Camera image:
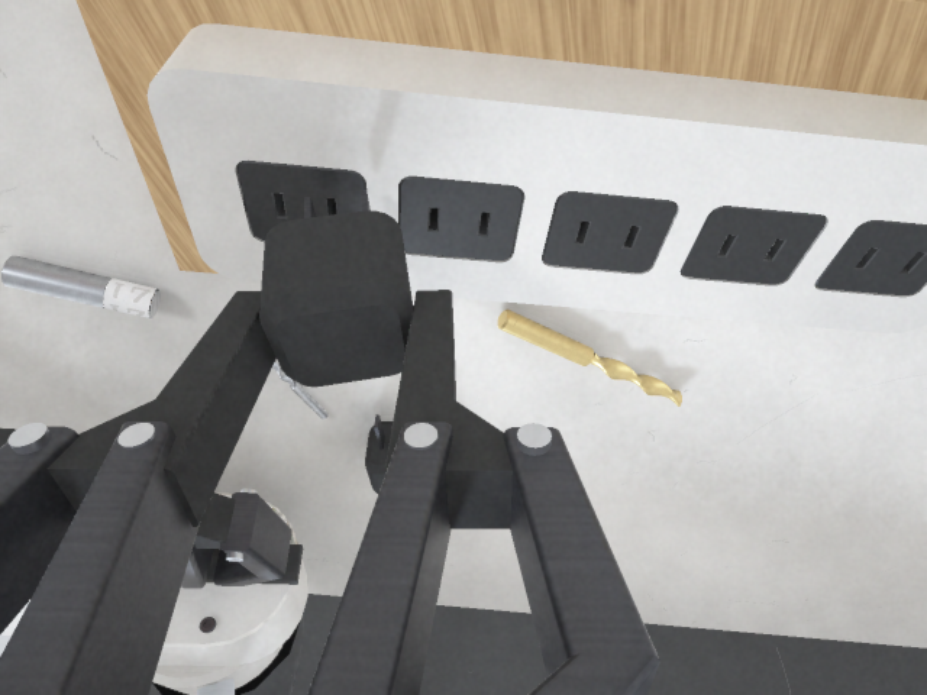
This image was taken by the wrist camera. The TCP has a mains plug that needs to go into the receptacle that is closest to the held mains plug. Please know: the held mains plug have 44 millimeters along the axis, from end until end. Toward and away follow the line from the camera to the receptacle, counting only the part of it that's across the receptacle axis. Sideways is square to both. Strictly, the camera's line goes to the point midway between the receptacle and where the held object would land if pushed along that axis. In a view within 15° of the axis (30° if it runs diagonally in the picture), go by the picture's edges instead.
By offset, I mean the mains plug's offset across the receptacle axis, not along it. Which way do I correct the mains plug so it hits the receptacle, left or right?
left

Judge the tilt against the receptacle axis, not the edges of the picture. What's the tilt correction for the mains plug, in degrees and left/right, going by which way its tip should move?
10.3° right

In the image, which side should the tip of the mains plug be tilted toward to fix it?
Right

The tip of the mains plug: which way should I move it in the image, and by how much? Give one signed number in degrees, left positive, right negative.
-10.3°

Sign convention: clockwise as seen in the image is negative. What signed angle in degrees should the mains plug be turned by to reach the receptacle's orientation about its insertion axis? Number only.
-7.0

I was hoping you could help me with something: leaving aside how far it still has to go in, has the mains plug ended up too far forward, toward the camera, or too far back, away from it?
forward

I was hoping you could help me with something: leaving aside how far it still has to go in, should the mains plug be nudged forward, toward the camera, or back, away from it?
back
